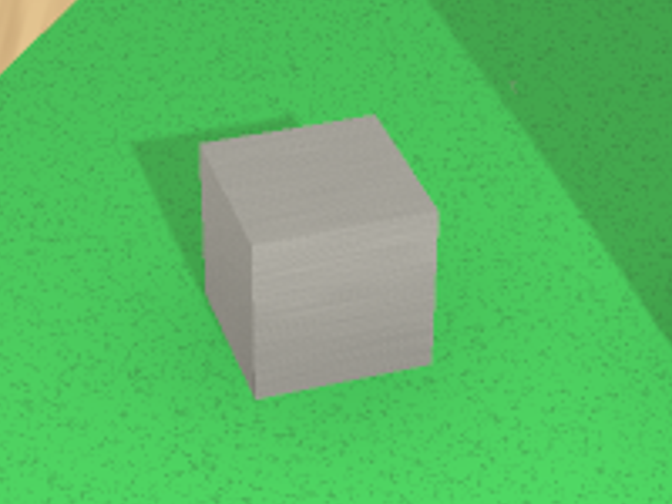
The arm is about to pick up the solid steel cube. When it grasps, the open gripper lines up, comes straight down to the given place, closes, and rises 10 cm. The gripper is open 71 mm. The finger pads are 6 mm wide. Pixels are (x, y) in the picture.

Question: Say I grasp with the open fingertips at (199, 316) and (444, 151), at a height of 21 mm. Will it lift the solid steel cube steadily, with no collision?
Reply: Yes
